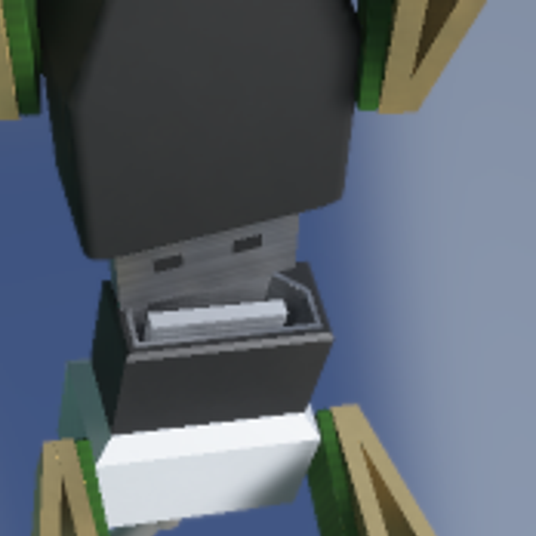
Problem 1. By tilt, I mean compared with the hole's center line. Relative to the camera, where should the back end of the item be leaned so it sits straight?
Away from the camera

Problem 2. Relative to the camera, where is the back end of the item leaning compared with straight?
Toward the camera

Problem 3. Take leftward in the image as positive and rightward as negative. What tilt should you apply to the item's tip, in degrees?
9.5°

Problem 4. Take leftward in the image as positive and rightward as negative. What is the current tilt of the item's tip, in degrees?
-9.5°

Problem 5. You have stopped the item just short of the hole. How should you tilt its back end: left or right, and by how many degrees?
Right, 9.5°

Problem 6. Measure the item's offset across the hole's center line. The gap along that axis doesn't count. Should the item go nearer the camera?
Yes

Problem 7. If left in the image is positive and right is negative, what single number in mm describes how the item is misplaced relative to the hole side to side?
+2.3 mm
